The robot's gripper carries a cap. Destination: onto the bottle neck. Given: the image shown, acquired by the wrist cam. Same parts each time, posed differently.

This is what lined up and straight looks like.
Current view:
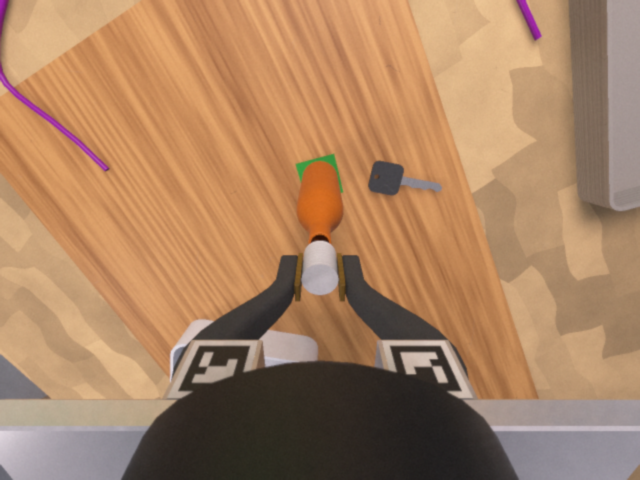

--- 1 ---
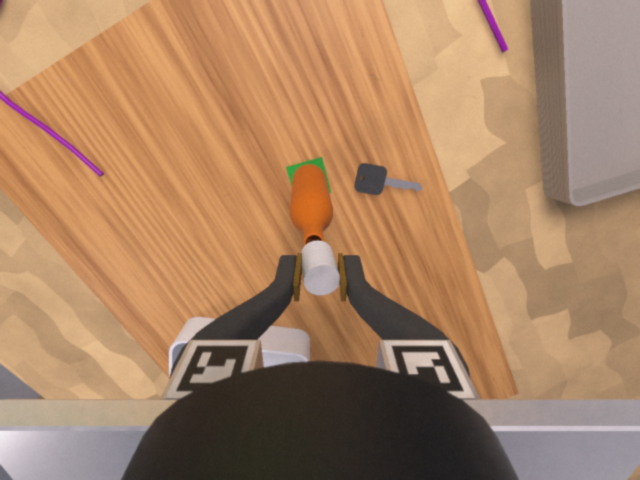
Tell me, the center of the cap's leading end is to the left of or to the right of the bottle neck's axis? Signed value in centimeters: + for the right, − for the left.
+0.09
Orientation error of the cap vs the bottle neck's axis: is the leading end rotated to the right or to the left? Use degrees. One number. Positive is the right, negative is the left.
-3
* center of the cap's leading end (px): (316, 254)
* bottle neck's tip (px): (313, 242)
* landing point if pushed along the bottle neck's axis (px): (314, 229)

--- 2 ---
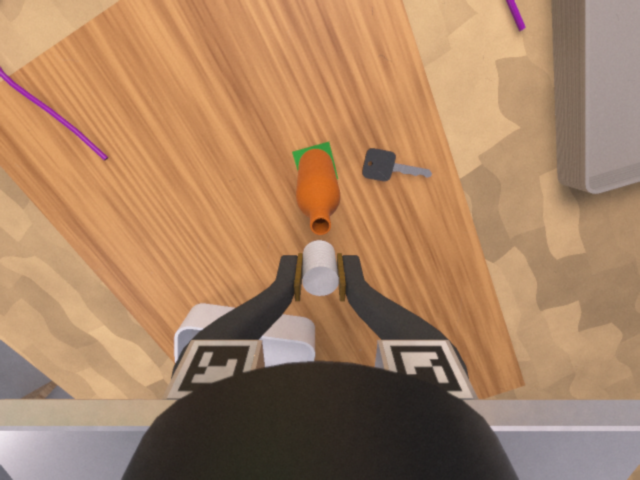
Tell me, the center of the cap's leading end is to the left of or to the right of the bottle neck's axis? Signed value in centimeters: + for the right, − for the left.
-0.17
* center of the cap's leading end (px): (319, 253)
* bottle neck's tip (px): (320, 226)
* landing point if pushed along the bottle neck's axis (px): (317, 227)
